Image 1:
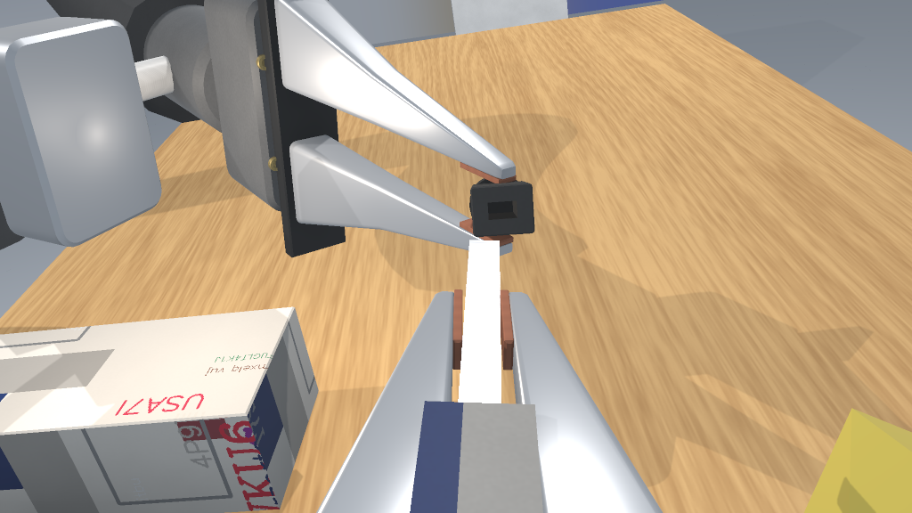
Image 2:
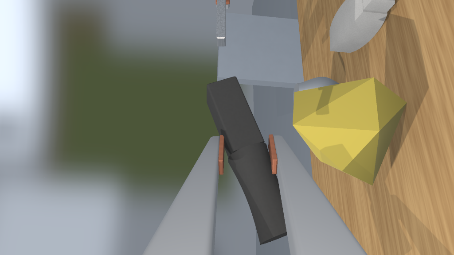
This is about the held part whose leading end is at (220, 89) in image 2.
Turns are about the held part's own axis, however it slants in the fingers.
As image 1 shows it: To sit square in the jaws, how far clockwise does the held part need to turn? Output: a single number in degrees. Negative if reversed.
5

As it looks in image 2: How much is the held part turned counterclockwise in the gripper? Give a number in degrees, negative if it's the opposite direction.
-5

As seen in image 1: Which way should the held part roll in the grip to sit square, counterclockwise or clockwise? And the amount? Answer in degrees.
clockwise, 5 degrees

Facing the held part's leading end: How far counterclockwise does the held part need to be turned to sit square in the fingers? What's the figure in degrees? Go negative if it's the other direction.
-5
